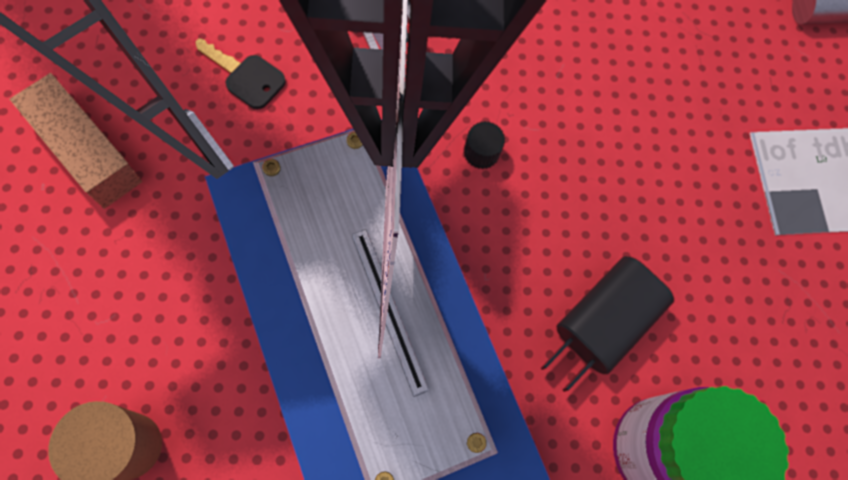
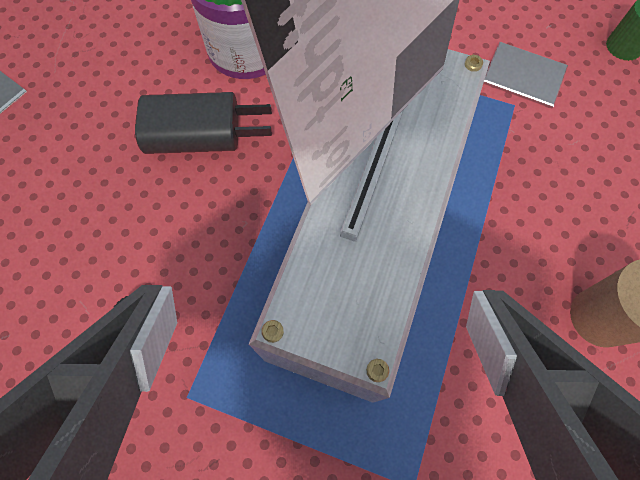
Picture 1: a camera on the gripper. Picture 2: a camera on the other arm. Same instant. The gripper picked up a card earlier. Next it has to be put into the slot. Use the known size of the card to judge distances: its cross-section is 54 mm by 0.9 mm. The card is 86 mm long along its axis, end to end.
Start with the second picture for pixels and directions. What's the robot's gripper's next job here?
Swing the card's rear end 5° right and 5° away from the camera, pivoting on its tip. Turn it 23° counterclockwise, as seen from its rear end. Move the card 1.4 mm right and 7.3 mm away from the camera. Then slide it straight in.
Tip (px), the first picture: (383, 271)
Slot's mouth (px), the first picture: (389, 309)
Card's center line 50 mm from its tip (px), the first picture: (391, 192)
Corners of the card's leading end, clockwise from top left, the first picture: (385, 197), (388, 197), (380, 353), (377, 353)
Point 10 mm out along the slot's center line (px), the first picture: (389, 302)
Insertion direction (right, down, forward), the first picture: [-0.07, 0.31, 0.95]
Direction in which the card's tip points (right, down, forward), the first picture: [-0.10, 0.42, 0.90]
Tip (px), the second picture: (377, 134)
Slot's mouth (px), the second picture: (378, 154)
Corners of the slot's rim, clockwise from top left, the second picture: (399, 89), (404, 91), (353, 227), (348, 225)
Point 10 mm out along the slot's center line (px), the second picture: (382, 137)
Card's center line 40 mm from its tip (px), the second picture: (381, 28)
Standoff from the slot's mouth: 21.7 mm
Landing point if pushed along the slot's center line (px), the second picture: (369, 173)
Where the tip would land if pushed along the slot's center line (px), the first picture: (382, 288)
